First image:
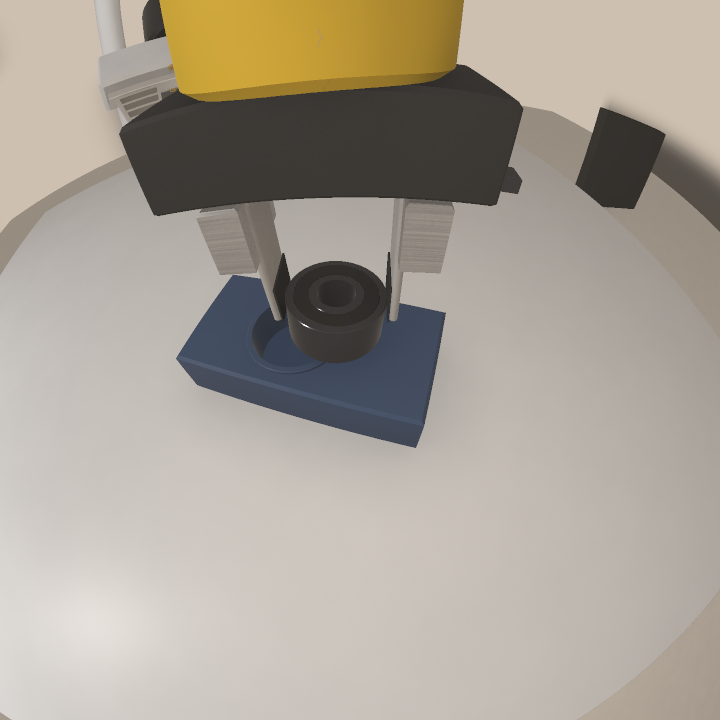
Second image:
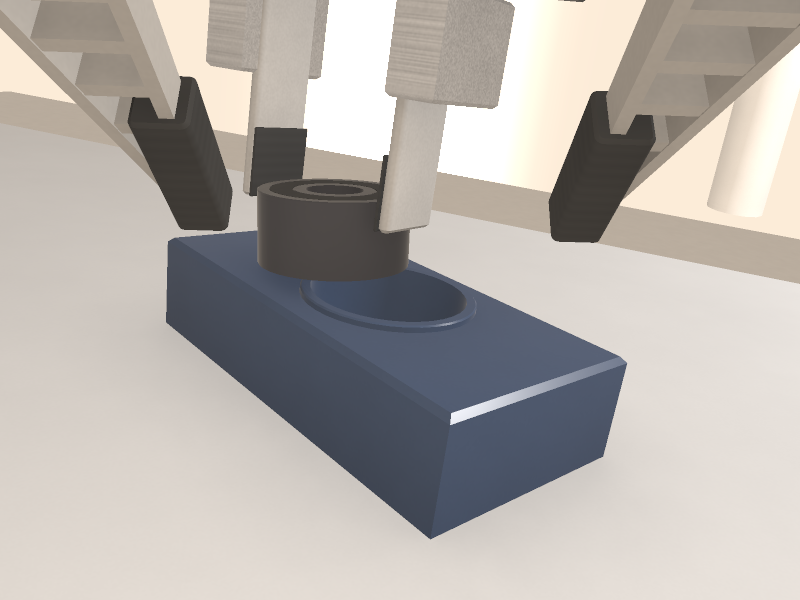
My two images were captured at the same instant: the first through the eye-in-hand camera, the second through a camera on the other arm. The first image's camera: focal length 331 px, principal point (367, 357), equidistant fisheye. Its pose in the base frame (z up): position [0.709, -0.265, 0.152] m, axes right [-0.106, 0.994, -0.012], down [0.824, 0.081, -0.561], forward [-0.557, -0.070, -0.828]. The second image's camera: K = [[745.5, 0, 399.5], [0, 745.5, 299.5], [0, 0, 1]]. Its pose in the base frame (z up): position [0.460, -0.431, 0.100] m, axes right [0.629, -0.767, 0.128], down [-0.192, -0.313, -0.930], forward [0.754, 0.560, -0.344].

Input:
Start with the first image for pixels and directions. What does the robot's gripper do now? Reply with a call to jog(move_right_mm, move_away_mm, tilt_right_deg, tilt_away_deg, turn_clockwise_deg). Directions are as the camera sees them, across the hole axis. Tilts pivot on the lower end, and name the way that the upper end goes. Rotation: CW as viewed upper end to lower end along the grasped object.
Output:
jog(-19.3, 5.4, -6, 2, 0)
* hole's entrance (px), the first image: (294, 328)
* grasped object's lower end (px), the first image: (335, 324)
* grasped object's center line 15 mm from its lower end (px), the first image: (336, 302)
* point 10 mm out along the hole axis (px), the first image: (290, 315)
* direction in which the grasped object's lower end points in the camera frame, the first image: [-0.09, 0.56, 0.83]
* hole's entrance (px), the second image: (389, 291)
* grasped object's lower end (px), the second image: (333, 261)
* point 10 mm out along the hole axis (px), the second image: (393, 256)
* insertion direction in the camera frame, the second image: [-0.13, 0.93, 0.34]
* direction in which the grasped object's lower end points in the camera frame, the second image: [-0.04, 0.96, 0.29]
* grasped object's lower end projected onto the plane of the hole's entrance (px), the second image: (332, 271)
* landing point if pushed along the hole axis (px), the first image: (336, 328)
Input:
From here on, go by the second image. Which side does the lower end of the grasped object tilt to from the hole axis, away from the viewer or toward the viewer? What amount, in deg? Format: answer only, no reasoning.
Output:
toward, 3°
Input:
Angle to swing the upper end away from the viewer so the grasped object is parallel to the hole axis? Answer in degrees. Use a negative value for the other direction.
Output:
-3
